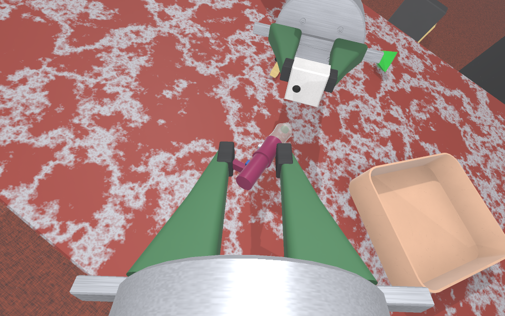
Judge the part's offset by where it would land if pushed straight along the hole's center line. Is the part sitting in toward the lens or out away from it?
in
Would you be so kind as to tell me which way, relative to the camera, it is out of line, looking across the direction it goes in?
Toward the camera
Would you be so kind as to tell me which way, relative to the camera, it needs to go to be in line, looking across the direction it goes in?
Away from the camera
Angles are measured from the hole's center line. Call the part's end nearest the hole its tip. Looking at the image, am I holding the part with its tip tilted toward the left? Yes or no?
No
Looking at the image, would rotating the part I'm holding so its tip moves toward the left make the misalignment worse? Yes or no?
No
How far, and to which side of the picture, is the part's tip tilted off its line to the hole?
14° to the right
